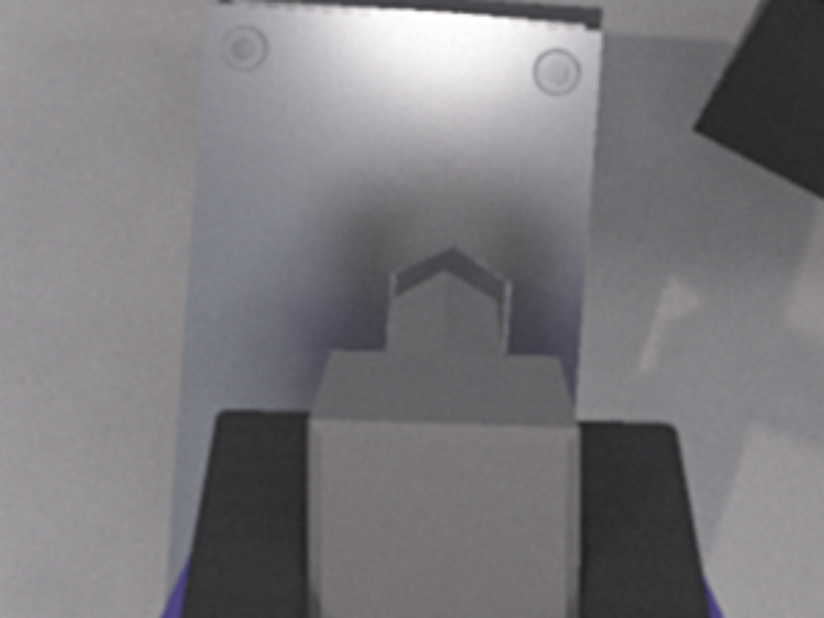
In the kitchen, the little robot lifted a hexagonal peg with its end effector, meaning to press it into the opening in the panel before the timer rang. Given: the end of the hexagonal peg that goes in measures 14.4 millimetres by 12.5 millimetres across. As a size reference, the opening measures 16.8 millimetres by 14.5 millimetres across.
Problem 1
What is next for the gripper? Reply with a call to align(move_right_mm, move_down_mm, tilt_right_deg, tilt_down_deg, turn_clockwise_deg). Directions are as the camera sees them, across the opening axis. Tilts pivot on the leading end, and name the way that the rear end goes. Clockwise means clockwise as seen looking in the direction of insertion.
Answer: align(0.5, 0.0, 0, 0, 4)
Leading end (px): (444, 328)
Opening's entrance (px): (448, 311)
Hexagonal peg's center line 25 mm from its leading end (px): (444, 385)
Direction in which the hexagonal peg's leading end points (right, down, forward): [0.09, 0.01, 1.00]
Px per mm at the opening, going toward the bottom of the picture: 7.7
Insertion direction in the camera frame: [0.09, 0.01, 1.00]
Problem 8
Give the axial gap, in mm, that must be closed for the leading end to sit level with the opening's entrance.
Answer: Hard to tell when looking along the axis: probably 5 to 26 mm. A look from the side would help.
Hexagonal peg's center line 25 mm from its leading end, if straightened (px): (444, 385)
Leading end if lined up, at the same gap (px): (448, 329)
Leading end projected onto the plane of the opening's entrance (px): (444, 311)
